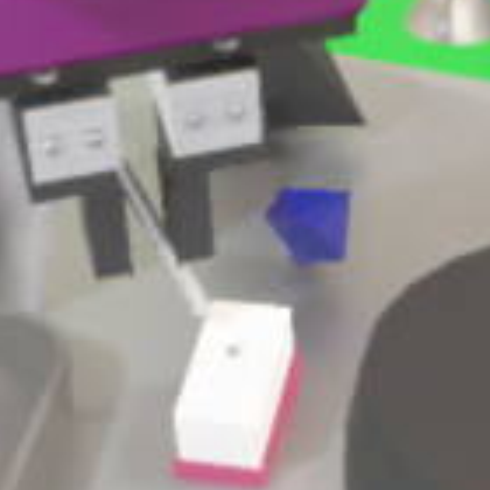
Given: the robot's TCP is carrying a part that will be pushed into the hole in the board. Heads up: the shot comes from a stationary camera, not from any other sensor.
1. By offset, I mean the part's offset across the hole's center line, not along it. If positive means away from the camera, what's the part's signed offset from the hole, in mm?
+6.7 mm
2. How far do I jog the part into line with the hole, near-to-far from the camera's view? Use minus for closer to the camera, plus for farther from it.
-6.7 mm
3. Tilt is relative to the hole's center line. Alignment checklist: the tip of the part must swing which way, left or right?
left
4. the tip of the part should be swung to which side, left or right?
left
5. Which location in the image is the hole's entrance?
(234, 349)
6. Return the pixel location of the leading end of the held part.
(202, 309)
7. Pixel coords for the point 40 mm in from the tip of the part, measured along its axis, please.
(126, 181)
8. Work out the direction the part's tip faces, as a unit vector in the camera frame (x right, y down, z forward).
[0.40, 0.66, 0.64]
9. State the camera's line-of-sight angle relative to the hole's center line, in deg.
46°
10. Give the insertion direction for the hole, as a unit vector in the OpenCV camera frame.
[0.08, 0.74, 0.66]
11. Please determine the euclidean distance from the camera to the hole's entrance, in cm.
40.7 cm
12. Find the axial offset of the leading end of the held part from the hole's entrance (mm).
6.2 mm
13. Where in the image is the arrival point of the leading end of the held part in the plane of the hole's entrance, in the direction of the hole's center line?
(204, 330)
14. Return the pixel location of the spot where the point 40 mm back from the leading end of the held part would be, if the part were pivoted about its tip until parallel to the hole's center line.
(189, 163)
